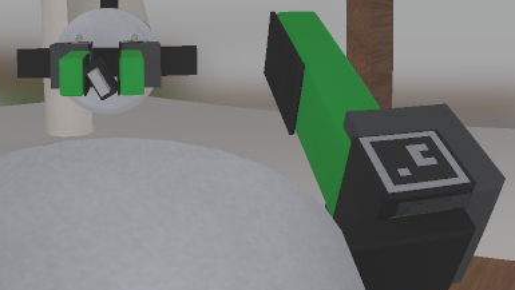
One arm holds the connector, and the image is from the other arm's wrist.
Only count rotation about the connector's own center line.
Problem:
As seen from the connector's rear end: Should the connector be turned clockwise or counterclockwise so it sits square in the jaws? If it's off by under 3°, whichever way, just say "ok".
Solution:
counterclockwise

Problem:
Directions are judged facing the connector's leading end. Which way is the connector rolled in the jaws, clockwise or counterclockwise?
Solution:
counterclockwise

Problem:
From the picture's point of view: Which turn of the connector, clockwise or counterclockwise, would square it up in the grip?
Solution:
clockwise

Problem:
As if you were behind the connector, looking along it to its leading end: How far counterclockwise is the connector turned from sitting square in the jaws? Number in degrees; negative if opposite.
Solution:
-30.1
